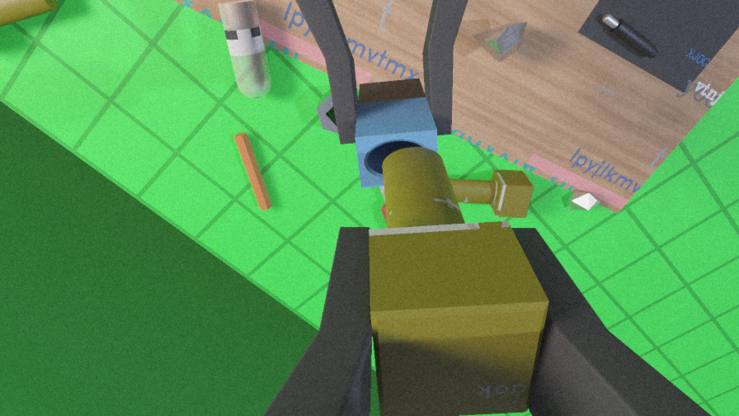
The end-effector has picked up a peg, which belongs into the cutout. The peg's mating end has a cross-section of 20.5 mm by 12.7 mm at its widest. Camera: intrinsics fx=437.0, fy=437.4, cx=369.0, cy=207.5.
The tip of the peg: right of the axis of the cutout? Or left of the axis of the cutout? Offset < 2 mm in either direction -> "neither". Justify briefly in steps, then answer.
Tip at x=412, y=164, cutout at x=397, y=160
Gap along the axis ≈ 0.3 mm
Pushed straight in, it lands at x=412, y=164
Its miss has a component of 14.1 px right
Scale that way ≈ 2.98 px/mm
Offset = 14.1 / 2.98 = 4.7 mm
Answer: Right
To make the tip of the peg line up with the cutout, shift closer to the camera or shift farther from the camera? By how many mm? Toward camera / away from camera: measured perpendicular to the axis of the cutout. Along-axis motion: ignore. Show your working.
Tip at x=412, y=164, cutout at x=397, y=160
Gap along the axis ≈ 0.3 mm
Pushed straight in, it lands at x=412, y=164
Its miss has a component of 6.4 px farther from the camera
Scale that way ≈ 2.68 px/mm
Offset = 6.4 / 2.68 = 2.4 mm
Answer: 2.4 mm closer
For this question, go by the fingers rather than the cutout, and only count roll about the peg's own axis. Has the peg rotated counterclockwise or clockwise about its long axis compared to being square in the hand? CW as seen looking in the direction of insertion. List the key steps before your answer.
Across its tip, its midline runs from x=382, y=166 to x=442, y=162
Square in the fingers, that would run from x=382, y=164 to x=442, y=164
So it's rolled about 5° counterclockwise
Answer: Counterclockwise
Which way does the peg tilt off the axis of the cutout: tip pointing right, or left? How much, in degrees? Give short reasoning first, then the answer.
Tip at x=412, y=164
50 mm back along its center line: x=432, y=255
If it were straight, that would be at x=429, y=255
The difference has a component of 3.3 px right
At about 4.19 px/mm, that's 3.3 / 4.19 = 0.8 mm
Its rear end leans asin(0.8 / 50) = 1° that way, so its tip points left
Answer: 1° left
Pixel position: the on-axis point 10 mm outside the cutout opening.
x=399, y=173
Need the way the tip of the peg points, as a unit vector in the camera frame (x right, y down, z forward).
[-0.01, -0.52, 0.85]
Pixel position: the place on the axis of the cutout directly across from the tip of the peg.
x=397, y=160
